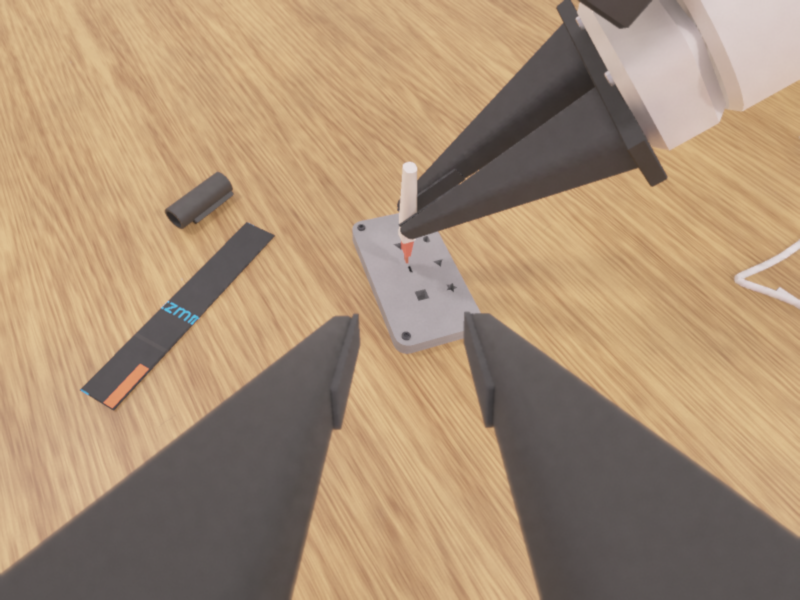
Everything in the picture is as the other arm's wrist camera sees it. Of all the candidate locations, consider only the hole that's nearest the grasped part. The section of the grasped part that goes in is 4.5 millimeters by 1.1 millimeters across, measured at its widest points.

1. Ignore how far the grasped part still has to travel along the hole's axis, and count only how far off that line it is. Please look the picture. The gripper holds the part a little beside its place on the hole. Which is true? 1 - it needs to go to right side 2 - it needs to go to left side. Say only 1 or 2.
1
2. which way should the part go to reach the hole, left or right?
right
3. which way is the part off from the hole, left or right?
left
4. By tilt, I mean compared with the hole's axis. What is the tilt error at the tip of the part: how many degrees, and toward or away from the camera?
2° away from the camera
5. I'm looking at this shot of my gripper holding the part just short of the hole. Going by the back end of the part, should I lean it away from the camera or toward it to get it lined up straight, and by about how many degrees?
Away from the camera, 2°
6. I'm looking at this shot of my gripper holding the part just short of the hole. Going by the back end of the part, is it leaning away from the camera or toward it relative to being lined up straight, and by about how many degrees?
Toward the camera, 2°
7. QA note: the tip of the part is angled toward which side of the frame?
Right
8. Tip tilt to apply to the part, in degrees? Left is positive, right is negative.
+3°
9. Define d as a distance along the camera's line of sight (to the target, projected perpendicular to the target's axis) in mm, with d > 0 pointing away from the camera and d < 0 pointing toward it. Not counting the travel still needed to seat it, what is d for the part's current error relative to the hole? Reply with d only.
1.9
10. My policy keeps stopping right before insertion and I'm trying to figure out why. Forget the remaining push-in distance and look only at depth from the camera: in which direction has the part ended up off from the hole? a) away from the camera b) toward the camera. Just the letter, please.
a
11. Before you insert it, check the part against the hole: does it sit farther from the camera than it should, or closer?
Farther
